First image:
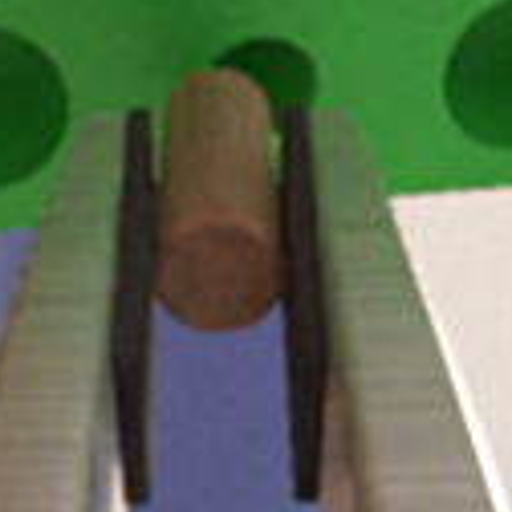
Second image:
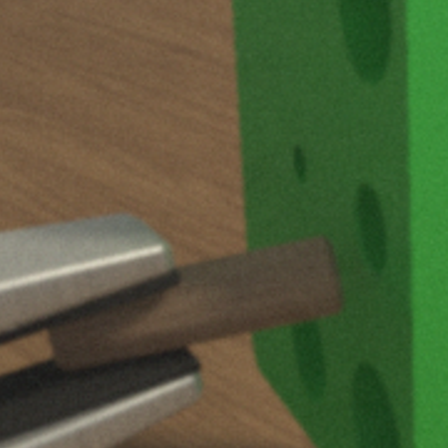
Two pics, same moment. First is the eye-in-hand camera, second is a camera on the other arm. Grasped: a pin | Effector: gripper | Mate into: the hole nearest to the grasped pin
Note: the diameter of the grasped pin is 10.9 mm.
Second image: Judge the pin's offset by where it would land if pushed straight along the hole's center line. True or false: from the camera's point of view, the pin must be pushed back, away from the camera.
False
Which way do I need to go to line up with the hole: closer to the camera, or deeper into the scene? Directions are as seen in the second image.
Closer to the camera.
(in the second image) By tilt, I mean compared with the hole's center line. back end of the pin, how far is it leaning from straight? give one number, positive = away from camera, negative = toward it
+14°
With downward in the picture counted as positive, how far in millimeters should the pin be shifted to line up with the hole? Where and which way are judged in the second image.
-5.1 mm
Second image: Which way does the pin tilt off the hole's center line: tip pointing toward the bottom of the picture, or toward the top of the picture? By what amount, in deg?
Up, 3°
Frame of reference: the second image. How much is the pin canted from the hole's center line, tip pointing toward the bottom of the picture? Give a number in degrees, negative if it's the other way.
-3
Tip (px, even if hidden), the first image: (216, 115)
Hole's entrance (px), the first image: (260, 89)
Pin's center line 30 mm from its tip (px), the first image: (217, 229)
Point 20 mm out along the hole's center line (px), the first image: (297, 192)
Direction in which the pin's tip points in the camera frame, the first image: [-0.02, -0.39, 0.92]
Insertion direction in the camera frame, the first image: [-0.16, -0.57, 0.81]
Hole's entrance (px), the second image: (370, 230)
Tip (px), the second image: (337, 273)
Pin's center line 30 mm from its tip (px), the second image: (120, 319)
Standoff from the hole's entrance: 4.8 mm
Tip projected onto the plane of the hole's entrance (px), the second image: (370, 268)
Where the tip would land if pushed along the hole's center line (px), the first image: (209, 93)
